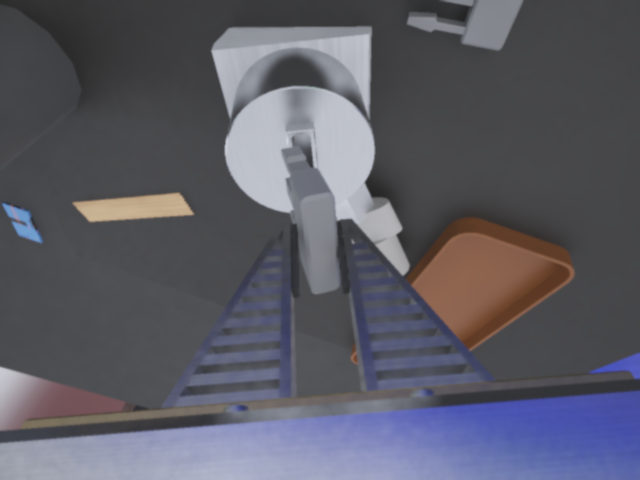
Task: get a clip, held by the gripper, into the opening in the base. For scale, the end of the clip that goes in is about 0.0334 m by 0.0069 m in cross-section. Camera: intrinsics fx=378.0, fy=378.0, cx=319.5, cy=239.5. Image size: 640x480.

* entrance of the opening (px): (304, 168)
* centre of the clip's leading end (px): (294, 183)
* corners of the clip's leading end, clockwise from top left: (280, 149), (299, 145), (306, 214), (290, 217)
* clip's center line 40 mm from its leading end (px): (319, 242)
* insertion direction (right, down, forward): [-0.06, -0.73, 0.68]
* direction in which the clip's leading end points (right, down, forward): [-0.25, -0.57, 0.78]
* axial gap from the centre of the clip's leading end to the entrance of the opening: 25 mm
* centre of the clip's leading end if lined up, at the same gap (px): (306, 204)
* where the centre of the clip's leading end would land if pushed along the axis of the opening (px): (293, 147)
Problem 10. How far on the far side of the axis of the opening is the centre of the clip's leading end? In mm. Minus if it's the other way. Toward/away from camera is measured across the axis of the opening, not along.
-11
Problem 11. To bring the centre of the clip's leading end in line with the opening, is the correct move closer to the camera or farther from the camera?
farther
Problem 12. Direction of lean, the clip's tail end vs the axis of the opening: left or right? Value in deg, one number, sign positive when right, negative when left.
11
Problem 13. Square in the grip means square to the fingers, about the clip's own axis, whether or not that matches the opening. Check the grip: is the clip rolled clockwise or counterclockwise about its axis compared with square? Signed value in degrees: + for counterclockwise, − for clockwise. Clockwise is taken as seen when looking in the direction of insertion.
1
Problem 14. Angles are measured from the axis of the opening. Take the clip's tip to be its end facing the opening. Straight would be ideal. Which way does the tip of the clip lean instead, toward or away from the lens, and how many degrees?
Away from the lens, 11°
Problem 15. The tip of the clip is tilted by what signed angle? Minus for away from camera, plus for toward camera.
-11°
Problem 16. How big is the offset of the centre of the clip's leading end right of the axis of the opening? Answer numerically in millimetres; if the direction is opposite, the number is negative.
-5
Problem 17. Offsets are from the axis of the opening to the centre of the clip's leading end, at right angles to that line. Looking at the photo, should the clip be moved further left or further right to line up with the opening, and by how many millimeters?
Further right, 5 mm
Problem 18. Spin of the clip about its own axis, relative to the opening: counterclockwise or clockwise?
clockwise
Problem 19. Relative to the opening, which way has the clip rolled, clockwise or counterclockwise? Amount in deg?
clockwise, 2°
